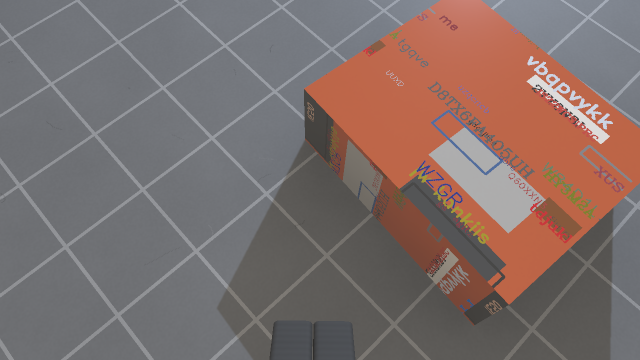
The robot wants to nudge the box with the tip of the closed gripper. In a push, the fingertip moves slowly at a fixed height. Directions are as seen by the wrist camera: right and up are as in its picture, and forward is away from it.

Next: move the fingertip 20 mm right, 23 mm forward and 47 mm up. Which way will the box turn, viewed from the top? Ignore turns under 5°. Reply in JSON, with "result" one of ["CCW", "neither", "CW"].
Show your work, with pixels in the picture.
The push goes from [312, 337] to [386, 138].
In the picture, it goes mostly up.
The center of mass is at [468, 145]. Projected to the push's height, it's at [471, 140].
The push's line passes left of the center of mass.
Pushing up, left of the center of mass, turns it clockwise.
Answer: {"result": "CW"}

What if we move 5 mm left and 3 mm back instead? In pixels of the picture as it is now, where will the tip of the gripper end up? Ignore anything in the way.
[290, 340]

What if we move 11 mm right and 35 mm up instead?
[363, 184]
